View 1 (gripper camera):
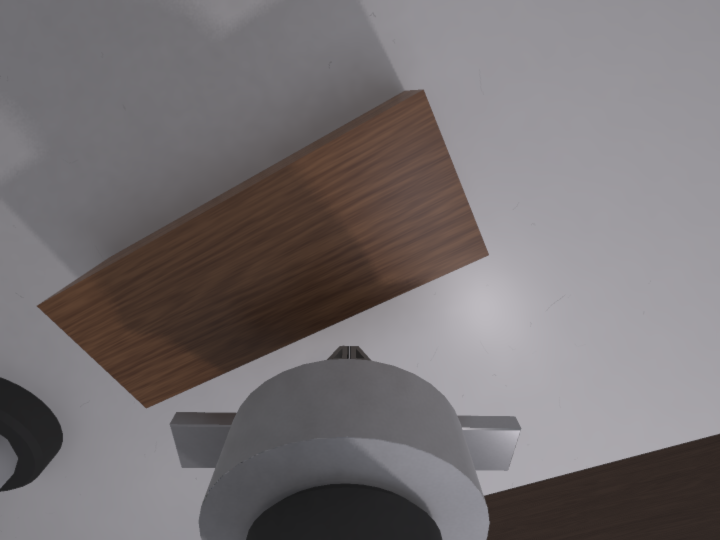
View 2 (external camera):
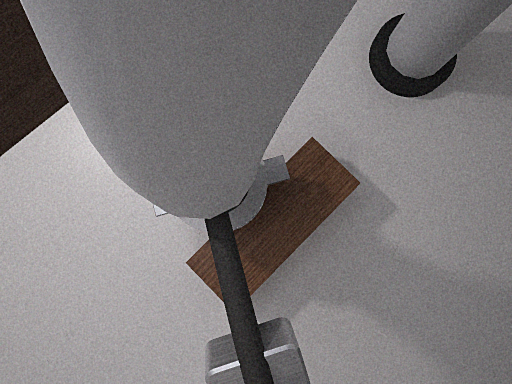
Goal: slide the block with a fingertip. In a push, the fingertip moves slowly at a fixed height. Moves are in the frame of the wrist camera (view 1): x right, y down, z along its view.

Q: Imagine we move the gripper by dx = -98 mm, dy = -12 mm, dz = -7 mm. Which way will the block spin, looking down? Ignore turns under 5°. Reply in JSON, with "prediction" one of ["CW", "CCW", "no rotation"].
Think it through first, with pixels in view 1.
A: The push goes from (349, 354) to (126, 331).
In view 1, it goes mostly left.
The center of mass is at (270, 256). Projected to the push's height, it's at (261, 273).
The push's line passes below the center of mass.
Pushing left, below the center of mass, turns it clockwise.
Answer: {"prediction": "CW"}

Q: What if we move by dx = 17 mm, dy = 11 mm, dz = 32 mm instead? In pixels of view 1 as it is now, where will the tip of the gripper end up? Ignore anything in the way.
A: (382, 361)

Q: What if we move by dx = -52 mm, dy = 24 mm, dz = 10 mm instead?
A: (244, 399)

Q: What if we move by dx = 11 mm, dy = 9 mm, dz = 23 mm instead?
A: (371, 362)

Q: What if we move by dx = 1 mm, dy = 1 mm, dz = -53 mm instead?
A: (347, 396)

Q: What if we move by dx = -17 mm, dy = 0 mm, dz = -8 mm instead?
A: (310, 359)

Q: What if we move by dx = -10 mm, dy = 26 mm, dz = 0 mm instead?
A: (327, 412)
